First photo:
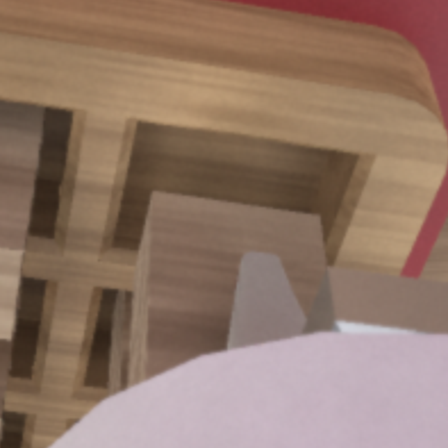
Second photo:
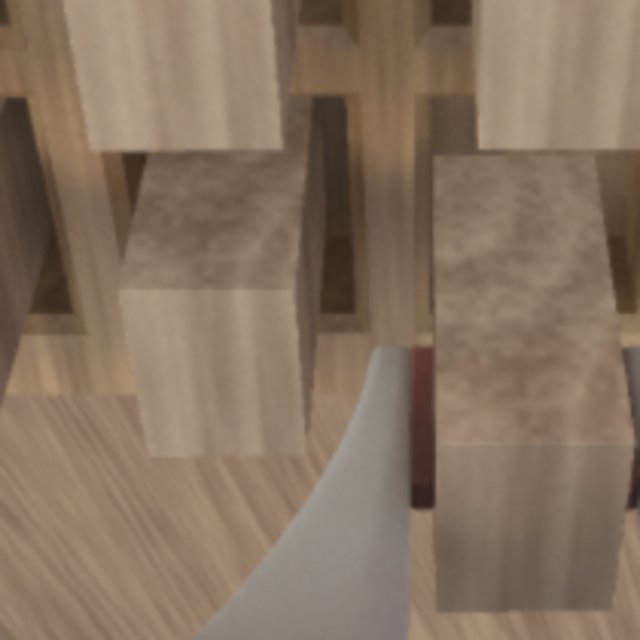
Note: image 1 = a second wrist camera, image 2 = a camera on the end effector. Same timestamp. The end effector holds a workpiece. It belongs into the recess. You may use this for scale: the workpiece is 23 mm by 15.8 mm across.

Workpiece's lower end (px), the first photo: (224, 245)
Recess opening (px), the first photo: (231, 210)
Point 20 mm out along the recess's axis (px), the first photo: (237, 315)
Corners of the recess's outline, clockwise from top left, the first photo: (137, 128), (361, 161), (315, 283), (110, 254)
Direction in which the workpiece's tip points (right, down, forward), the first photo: [0.01, -0.65, 0.76]
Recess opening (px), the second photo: (541, 222)
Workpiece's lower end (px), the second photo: (509, 242)
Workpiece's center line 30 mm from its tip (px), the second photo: (525, 472)
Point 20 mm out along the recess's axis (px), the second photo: (554, 362)
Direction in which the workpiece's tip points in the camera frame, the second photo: [0.00, -0.64, 0.77]
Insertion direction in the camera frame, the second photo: [0.00, -0.65, 0.76]
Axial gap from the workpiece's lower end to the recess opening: 3.5 mm
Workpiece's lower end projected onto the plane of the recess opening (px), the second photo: (508, 219)
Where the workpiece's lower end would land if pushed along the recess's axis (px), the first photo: (223, 228)
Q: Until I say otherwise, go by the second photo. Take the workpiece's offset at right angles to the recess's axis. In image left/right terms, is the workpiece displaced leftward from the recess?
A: Yes
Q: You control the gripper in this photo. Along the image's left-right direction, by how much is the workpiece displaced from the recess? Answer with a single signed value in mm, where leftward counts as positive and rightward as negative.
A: +3.5 mm
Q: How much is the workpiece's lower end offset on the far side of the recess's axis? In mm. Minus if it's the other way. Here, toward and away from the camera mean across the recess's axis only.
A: -0.7
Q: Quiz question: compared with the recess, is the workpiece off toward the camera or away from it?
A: Toward it
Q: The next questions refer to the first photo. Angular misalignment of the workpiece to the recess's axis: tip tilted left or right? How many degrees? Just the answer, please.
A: 0°
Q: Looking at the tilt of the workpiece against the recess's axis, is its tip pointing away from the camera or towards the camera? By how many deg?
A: 0°
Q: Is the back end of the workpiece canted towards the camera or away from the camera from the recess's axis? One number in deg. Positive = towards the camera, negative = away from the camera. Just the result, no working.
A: 0
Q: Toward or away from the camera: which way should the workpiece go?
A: Toward the camera
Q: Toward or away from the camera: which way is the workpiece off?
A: Away from the camera
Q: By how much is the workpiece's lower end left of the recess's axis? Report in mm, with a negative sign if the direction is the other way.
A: 1.2
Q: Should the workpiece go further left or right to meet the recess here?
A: right
